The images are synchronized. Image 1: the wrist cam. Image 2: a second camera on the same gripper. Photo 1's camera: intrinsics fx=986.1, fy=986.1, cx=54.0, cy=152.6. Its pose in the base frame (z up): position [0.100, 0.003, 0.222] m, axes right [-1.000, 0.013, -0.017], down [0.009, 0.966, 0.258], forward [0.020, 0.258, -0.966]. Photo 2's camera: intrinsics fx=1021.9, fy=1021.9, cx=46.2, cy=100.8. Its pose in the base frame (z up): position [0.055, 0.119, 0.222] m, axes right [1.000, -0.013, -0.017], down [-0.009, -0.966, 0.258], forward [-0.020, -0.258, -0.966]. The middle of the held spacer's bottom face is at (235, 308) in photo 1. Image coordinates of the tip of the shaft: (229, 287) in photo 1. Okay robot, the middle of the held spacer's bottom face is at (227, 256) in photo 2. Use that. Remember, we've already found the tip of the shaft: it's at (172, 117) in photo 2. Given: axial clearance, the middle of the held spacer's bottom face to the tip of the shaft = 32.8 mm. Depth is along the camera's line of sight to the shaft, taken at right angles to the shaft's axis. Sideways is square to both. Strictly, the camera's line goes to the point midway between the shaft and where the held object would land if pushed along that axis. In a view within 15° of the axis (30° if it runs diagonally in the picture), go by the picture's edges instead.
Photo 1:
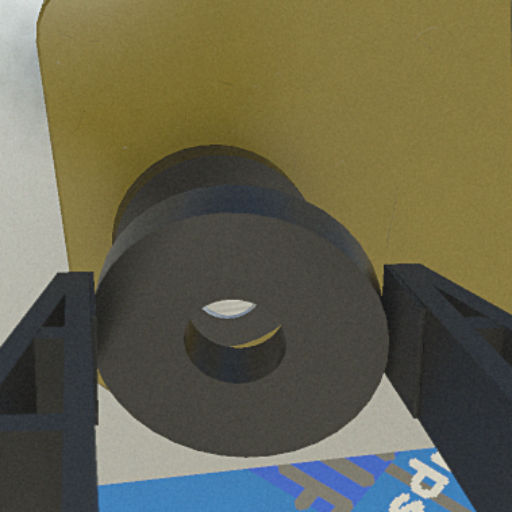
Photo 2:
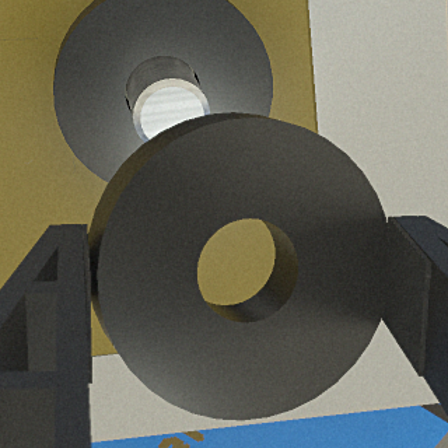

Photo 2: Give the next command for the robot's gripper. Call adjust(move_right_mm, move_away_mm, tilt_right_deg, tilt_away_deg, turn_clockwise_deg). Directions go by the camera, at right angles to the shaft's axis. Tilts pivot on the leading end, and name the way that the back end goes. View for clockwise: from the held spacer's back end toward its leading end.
adjust(-0.5, -11.6, -13, 6, 0)
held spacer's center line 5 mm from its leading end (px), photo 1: (235, 328)
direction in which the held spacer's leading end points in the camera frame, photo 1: [0.18, -0.42, 0.89]
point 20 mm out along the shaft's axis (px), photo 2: (185, 154)
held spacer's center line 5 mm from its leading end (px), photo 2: (239, 264)
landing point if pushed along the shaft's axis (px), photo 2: (197, 177)
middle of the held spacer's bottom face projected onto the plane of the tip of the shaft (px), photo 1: (205, 231)
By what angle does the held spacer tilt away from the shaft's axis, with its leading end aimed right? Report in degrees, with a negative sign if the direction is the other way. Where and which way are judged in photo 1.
12.8
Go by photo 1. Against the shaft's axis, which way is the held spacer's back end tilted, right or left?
left
